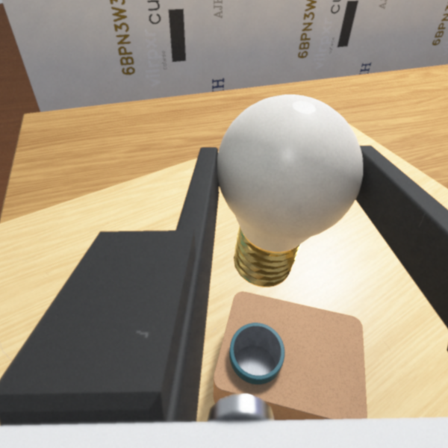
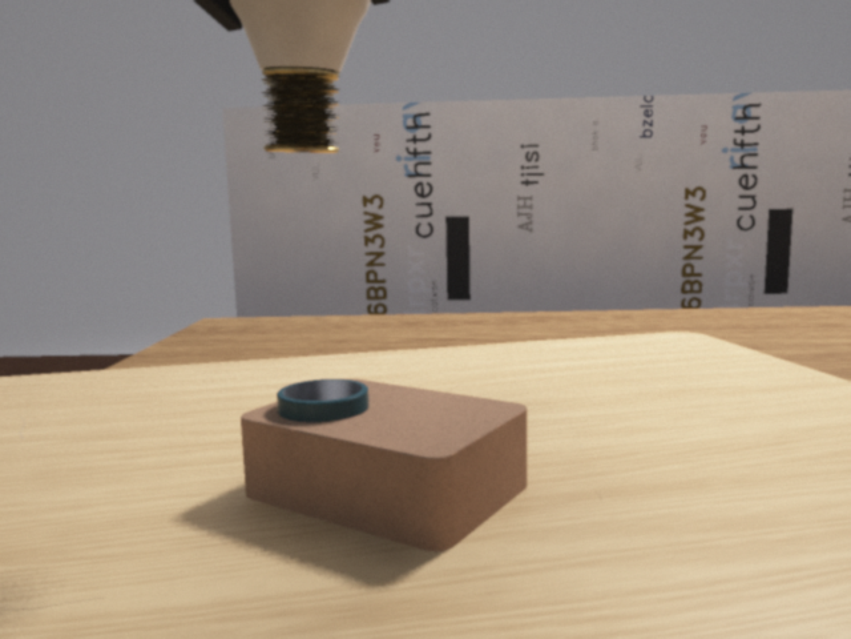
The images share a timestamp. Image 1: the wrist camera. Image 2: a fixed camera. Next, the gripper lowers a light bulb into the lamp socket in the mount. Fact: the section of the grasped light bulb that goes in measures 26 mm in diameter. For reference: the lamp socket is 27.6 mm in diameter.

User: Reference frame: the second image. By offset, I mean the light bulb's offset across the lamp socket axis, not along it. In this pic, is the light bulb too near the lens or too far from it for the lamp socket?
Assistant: Too far
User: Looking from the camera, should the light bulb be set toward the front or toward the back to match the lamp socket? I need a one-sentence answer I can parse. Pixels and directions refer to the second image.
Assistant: It should be set toward the front.
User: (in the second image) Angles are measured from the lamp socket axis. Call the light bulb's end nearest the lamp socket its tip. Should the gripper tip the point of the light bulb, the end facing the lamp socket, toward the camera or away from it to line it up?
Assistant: Toward the camera
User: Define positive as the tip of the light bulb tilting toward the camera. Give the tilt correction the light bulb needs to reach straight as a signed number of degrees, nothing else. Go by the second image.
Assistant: 4
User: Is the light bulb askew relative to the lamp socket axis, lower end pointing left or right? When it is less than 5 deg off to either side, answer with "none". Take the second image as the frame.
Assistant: none
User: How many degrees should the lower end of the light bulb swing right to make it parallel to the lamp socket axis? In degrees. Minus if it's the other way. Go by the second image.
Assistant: 2
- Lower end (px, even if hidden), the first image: (262, 262)
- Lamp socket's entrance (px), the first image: (257, 349)
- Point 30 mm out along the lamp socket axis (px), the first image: (261, 323)
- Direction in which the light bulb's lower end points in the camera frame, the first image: [-0.11, 0.76, 0.65]
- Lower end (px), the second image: (301, 152)
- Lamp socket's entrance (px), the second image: (322, 389)
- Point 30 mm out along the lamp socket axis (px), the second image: (318, 305)
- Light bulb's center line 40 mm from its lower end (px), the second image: (300, 24)
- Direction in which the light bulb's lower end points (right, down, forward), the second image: [-0.03, 0.97, 0.22]
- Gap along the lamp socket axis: 81.3 mm
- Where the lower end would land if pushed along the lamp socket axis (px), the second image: (313, 388)
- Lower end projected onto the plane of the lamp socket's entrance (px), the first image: (250, 347)
